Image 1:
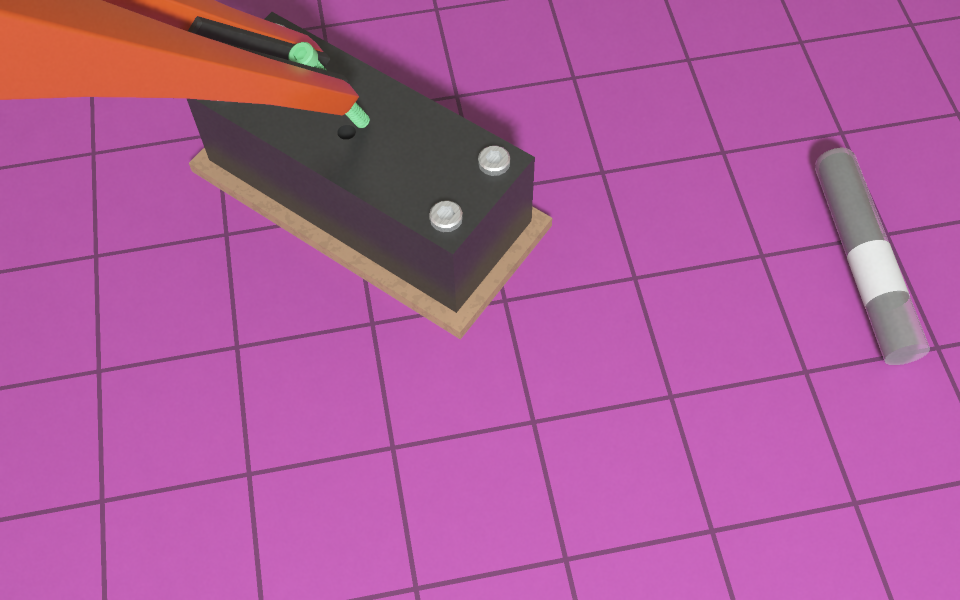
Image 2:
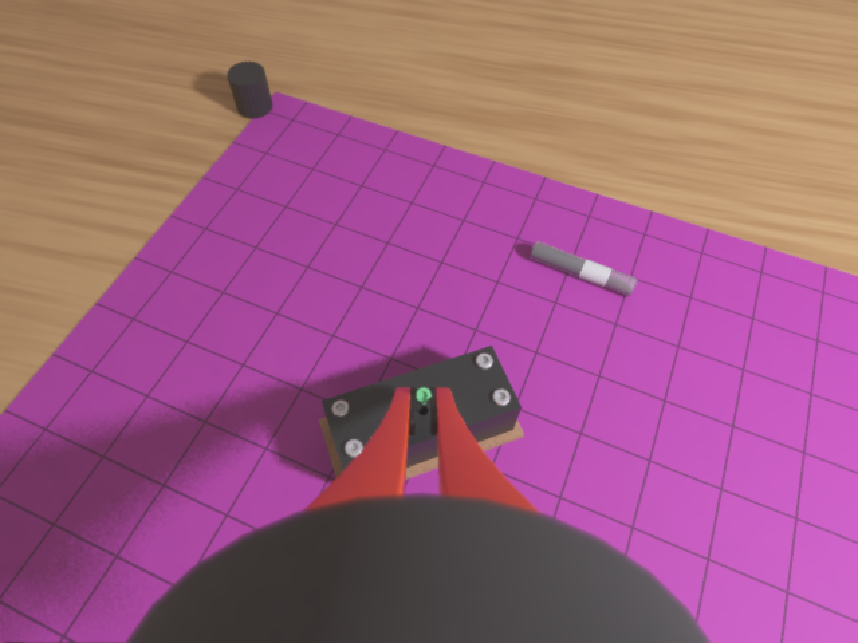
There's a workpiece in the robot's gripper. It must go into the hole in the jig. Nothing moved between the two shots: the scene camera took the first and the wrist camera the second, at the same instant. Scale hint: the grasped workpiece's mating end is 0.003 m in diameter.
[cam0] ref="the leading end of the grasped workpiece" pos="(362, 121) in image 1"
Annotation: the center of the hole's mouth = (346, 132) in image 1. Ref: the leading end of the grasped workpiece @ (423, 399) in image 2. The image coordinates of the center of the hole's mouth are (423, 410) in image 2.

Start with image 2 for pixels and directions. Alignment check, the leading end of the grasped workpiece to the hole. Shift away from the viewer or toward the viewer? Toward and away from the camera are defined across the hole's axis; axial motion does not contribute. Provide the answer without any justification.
toward
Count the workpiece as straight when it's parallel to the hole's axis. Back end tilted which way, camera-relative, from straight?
Toward the camera.
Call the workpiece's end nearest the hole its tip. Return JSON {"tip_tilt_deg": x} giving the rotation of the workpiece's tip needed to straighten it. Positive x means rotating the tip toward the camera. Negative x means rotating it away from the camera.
{"tip_tilt_deg": 21}
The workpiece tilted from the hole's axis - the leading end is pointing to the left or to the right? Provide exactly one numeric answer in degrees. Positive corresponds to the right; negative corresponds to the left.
0
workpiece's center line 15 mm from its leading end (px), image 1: (328, 84)
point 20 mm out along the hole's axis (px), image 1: (333, 60)
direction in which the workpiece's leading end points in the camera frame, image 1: [0.31, 0.29, 0.91]
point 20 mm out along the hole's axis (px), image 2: (423, 385)
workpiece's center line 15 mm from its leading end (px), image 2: (423, 397)
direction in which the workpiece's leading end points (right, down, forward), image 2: [-0.01, 0.18, 0.98]
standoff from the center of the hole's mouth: 1 mm
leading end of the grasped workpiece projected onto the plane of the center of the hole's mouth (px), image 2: (423, 400)
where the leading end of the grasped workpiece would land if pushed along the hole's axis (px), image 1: (363, 123)
